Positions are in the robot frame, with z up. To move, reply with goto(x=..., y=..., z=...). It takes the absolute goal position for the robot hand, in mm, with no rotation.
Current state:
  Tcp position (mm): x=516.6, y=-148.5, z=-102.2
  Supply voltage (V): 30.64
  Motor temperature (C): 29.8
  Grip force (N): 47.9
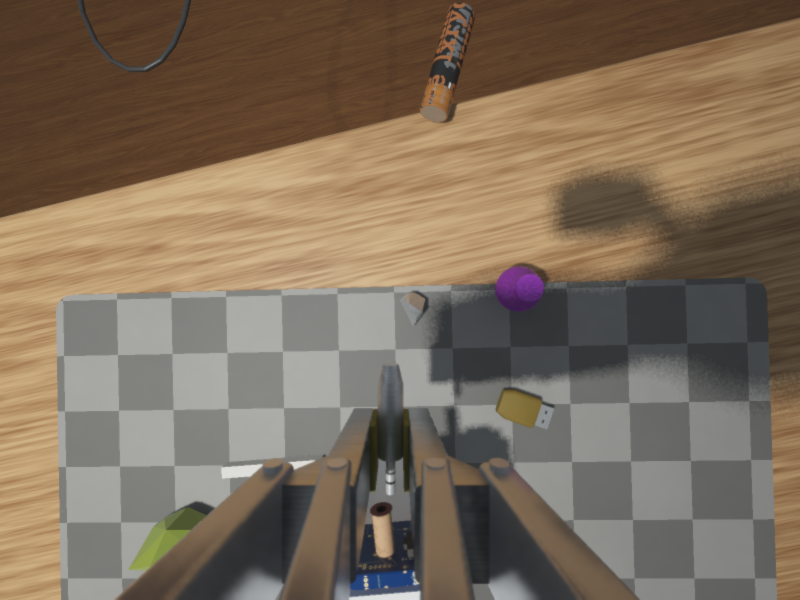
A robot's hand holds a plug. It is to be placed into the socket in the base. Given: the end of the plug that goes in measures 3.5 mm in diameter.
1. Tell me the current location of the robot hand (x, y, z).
x=516.6, y=-148.5, z=-102.2
